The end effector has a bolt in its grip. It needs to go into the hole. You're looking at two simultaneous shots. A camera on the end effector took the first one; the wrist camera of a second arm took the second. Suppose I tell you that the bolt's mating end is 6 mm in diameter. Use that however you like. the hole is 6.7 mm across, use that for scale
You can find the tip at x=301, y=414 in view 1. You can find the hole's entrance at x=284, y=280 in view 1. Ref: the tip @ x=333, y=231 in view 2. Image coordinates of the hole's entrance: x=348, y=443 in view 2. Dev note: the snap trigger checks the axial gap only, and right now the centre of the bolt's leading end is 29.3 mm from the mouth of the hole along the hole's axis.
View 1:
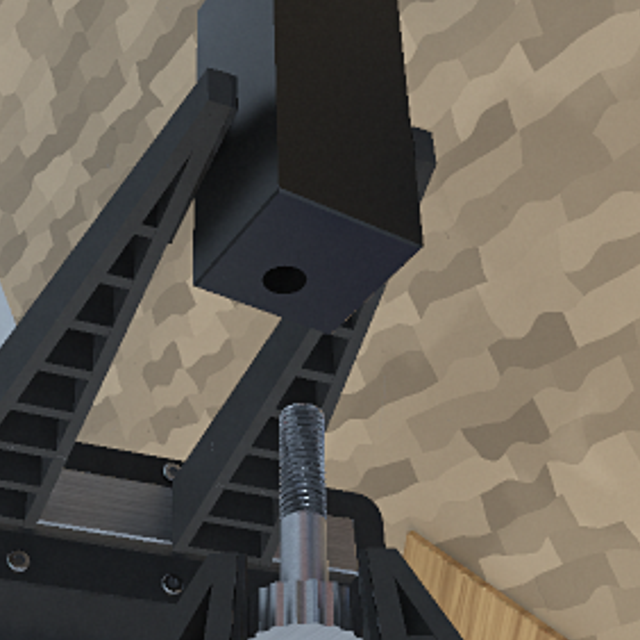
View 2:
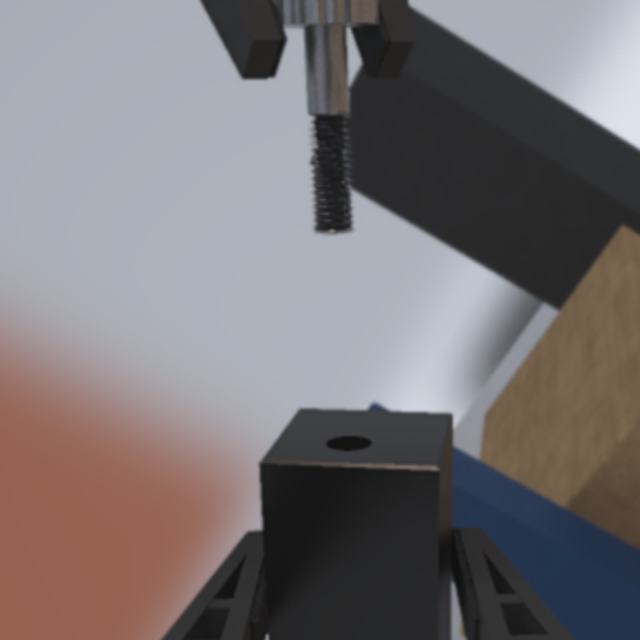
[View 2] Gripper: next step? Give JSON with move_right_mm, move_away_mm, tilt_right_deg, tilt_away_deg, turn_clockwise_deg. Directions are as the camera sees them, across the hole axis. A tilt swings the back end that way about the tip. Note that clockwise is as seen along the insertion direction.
{"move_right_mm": 1.4, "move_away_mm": -8.1, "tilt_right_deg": 1, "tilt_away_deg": 0, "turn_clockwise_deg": 0}
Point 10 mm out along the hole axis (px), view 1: x=286, y=333
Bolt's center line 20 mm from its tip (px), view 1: x=303, y=549
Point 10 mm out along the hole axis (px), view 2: x=347, y=376
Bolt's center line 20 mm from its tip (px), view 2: x=327, y=84
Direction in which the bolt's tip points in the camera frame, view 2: [0.03, 0.95, 0.31]
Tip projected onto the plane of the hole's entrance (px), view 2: x=339, y=426
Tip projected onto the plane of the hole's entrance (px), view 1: x=295, y=245
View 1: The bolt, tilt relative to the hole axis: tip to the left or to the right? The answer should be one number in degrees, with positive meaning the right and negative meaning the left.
1
